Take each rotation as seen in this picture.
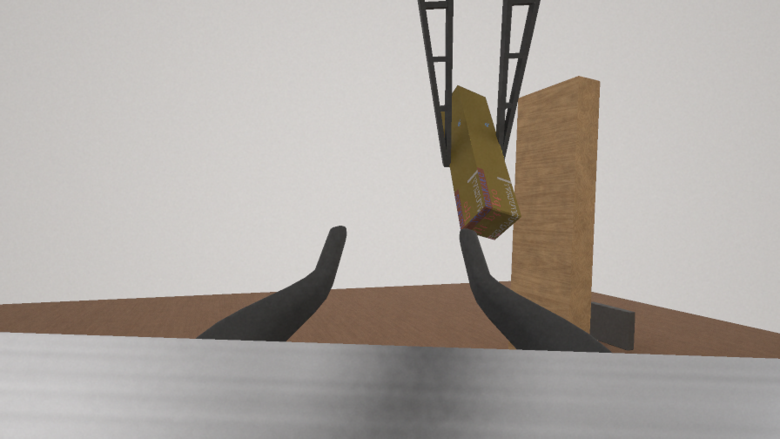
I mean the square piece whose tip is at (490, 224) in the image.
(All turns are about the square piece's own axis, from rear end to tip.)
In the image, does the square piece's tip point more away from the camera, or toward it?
Toward

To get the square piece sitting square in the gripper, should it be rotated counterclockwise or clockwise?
Counterclockwise
